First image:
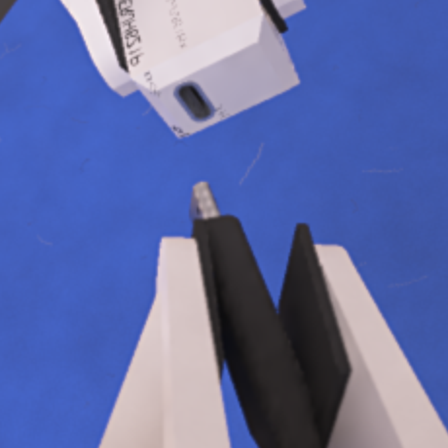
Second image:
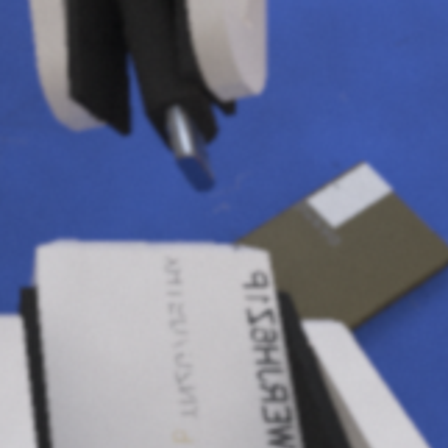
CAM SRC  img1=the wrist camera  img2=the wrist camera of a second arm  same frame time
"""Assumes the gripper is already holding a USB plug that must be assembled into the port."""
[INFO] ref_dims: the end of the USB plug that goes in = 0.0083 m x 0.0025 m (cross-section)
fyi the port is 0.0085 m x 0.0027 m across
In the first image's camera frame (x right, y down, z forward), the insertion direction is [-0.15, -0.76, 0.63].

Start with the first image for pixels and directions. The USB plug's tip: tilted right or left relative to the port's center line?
Left
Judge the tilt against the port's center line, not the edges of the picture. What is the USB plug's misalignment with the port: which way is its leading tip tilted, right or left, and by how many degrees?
Left, 5.6 degrees
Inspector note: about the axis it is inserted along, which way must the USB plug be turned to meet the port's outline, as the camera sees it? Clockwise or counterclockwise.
counterclockwise
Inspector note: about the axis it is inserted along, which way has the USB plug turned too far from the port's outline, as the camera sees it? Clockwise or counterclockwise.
clockwise
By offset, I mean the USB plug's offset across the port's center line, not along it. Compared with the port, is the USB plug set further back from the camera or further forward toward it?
Further back
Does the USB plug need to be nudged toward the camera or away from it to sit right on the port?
Toward it
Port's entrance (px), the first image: (194, 102)
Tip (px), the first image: (198, 199)
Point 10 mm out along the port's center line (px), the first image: (208, 152)
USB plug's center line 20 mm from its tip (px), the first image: (244, 319)
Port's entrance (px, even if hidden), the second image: (179, 275)
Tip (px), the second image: (196, 174)
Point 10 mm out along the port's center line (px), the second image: (169, 194)
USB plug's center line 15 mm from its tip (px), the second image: (169, 74)
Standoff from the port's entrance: 15 mm
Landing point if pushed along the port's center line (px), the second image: (212, 291)
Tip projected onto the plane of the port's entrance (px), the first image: (179, 122)
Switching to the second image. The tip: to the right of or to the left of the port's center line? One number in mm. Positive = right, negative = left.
3
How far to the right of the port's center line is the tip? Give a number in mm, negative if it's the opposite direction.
3
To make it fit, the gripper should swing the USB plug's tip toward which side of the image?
Left
